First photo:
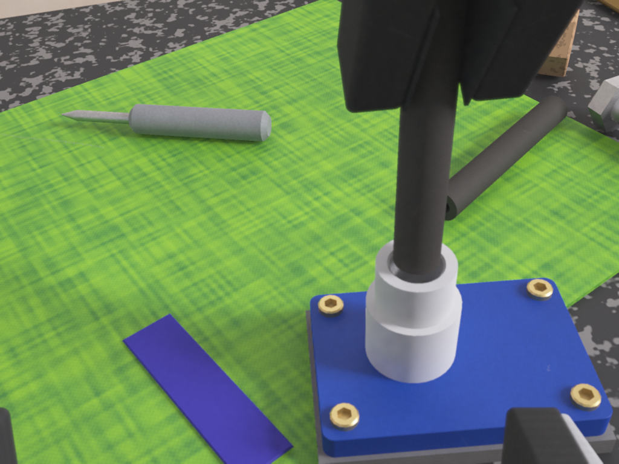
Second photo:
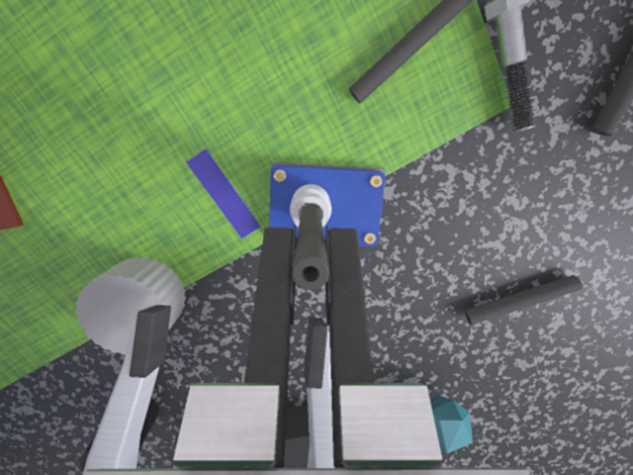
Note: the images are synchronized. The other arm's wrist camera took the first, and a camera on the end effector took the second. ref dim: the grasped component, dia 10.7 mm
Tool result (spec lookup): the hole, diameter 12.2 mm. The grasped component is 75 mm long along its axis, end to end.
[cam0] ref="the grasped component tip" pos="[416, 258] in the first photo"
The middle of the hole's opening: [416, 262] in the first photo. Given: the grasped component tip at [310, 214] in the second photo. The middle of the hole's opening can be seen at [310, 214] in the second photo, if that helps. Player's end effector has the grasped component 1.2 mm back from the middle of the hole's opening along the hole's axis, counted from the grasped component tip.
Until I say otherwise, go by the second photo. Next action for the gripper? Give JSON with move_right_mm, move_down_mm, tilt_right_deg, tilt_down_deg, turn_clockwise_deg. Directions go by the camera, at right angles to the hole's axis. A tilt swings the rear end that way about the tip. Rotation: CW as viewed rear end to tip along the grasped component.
{"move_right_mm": 0.0, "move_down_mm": 0.3, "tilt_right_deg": 0, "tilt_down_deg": 0, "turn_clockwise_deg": 0}
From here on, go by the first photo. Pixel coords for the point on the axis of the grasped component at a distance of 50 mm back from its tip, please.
[432, 56]
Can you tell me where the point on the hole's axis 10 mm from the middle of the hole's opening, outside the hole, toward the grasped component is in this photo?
[418, 229]
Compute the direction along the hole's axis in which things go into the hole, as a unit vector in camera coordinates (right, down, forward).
[0.04, 0.75, 0.65]
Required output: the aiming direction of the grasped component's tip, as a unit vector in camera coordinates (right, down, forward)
[0.04, 0.75, 0.65]
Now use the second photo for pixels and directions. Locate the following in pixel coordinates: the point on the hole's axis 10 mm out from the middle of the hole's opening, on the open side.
[310, 219]
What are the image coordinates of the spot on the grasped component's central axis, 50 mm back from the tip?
[310, 246]
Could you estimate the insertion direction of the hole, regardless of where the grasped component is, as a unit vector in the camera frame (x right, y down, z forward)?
[-0.01, -0.30, 0.95]
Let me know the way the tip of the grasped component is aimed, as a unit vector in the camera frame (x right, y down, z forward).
[-0.02, -0.30, 0.95]
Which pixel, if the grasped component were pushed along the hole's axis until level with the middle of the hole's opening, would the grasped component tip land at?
[310, 214]
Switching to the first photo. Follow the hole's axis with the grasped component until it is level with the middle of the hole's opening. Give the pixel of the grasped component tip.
[416, 262]
